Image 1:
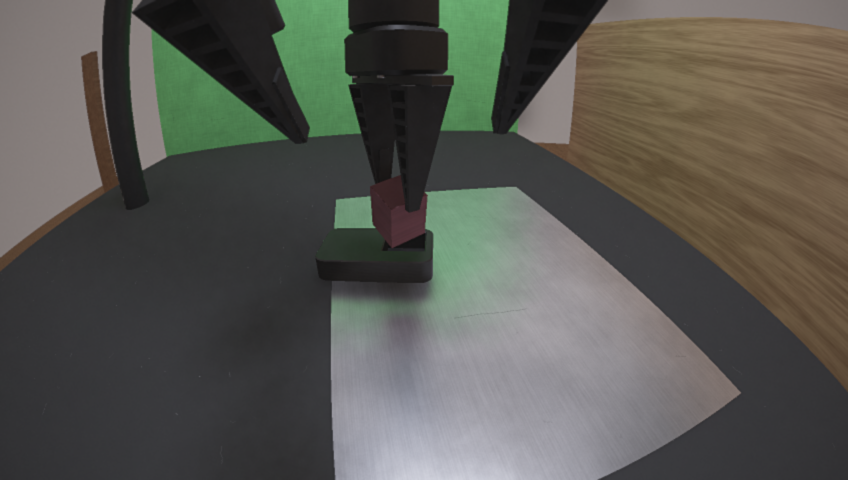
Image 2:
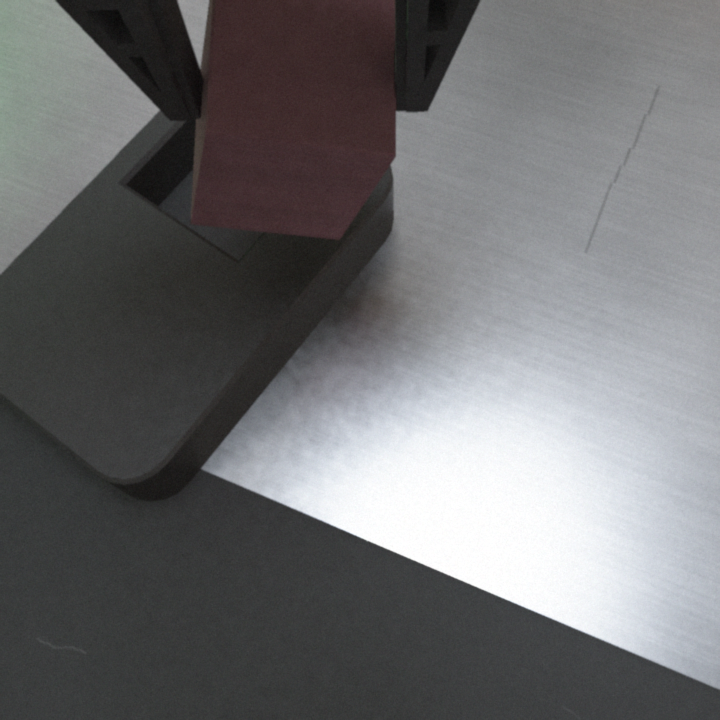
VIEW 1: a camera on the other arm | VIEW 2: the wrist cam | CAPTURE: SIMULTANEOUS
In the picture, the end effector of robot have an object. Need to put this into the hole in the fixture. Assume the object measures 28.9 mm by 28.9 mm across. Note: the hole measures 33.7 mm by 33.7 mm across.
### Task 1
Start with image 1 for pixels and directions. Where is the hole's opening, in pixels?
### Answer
(404, 240)
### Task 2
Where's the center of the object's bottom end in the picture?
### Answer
(398, 228)
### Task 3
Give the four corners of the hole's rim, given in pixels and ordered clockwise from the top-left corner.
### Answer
(387, 231), (425, 231), (424, 250), (382, 250)
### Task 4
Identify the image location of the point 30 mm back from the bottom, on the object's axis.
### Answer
(398, 198)
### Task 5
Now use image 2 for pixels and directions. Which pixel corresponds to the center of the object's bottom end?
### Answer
(268, 163)
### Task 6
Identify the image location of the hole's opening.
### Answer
(227, 166)
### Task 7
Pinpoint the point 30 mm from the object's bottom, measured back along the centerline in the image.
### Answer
(296, 83)
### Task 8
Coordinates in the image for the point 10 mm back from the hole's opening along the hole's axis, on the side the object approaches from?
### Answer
(218, 139)
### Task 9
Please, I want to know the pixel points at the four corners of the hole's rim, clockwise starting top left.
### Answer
(219, 82), (331, 150), (237, 258), (124, 182)
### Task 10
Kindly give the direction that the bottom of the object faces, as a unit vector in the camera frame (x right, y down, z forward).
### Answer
[-0.26, 0.20, 0.94]
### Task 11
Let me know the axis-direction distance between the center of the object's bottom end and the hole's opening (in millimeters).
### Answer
20 mm
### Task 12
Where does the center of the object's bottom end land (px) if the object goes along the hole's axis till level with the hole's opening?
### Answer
(282, 215)
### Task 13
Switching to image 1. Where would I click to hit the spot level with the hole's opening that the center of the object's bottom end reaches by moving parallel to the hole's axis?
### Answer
(399, 251)
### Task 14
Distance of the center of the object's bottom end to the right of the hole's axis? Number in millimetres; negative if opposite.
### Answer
-5
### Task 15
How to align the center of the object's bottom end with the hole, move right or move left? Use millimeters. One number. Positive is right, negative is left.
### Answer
5
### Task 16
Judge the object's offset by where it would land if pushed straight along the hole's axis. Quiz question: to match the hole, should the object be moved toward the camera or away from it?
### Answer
Away from it
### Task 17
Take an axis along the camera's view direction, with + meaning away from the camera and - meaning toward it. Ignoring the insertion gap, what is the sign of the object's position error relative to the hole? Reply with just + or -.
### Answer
-
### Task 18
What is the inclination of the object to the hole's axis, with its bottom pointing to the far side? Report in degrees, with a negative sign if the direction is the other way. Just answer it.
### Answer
20
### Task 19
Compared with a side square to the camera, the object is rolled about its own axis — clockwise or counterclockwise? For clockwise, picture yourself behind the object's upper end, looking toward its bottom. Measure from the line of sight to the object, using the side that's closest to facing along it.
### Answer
counterclockwise
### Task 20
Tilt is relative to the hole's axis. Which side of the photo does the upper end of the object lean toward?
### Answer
The right.
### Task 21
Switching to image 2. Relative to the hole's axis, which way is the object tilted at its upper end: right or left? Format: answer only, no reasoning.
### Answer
right
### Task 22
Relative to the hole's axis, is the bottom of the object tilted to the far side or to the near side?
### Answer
far side
